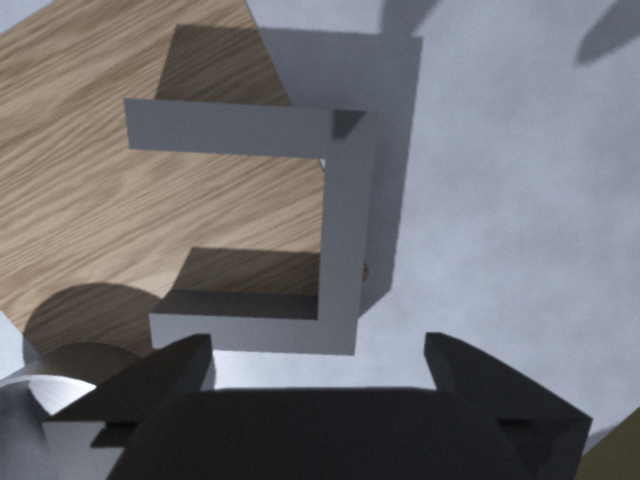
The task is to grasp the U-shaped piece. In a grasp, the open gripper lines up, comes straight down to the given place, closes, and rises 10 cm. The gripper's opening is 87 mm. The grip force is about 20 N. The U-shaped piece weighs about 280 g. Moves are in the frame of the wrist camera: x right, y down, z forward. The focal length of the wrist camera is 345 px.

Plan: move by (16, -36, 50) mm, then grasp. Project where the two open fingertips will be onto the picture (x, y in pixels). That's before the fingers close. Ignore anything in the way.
(269, 250) and (425, 250)

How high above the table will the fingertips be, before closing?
44 mm

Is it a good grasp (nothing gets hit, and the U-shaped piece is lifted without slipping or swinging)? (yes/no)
no

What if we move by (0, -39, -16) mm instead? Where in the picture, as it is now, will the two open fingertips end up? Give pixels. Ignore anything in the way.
(198, 249) and (437, 248)

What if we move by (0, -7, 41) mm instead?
(236, 306) and (401, 305)

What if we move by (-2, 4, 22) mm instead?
(222, 338) and (405, 337)
